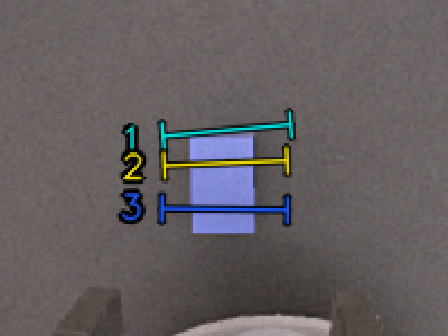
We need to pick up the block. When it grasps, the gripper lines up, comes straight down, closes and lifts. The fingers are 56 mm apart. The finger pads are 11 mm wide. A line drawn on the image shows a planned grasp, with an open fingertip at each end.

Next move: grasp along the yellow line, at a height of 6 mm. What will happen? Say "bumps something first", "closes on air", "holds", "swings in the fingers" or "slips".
holds
